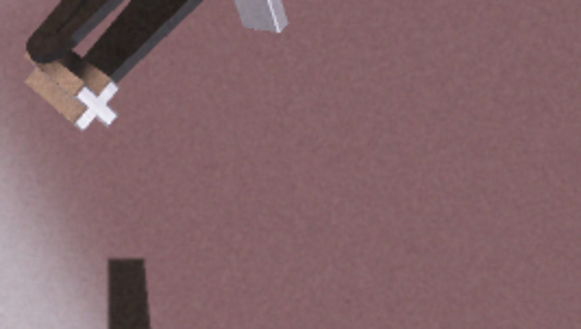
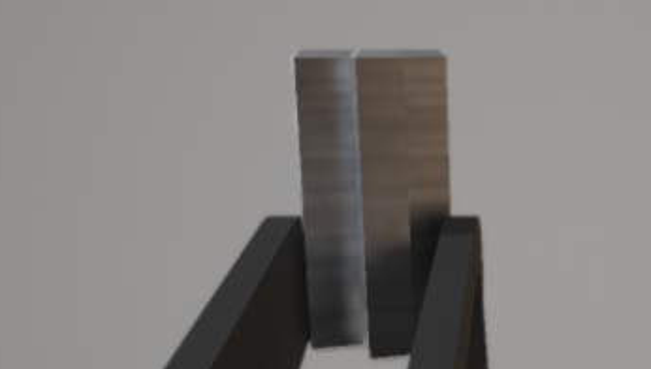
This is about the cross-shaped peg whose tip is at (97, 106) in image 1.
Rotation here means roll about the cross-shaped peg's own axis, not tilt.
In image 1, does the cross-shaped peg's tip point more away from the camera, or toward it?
toward
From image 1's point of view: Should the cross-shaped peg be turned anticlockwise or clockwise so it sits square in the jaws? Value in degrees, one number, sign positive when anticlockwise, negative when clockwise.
-18
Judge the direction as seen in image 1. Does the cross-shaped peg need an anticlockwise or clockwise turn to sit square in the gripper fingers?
clockwise
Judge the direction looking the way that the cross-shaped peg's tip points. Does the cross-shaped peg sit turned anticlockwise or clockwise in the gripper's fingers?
clockwise
